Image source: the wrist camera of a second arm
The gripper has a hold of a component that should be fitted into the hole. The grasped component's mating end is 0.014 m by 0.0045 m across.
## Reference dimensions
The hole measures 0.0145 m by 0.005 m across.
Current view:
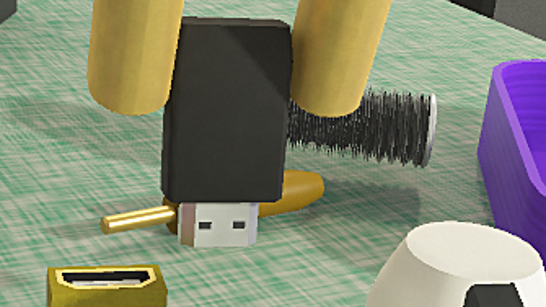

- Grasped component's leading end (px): (217,243)
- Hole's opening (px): (106,278)
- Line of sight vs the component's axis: 70°
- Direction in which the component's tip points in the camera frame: [-0.07, 0.94, 0.33]
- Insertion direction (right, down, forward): [-0.10, 0.90, 0.42]

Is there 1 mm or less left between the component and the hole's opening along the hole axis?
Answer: Yes
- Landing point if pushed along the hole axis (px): (217,245)

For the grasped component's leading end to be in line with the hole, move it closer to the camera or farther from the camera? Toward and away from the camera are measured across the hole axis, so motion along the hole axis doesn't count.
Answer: Closer

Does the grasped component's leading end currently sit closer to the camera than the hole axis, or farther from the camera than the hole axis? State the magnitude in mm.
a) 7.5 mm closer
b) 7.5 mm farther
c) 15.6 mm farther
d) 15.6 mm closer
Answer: c

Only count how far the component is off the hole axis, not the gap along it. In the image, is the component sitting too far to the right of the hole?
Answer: Yes

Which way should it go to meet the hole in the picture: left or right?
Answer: Left

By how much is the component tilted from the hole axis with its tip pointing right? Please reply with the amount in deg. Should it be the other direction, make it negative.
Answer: +1

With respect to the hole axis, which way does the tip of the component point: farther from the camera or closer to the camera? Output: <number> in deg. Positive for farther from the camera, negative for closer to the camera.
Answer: -6
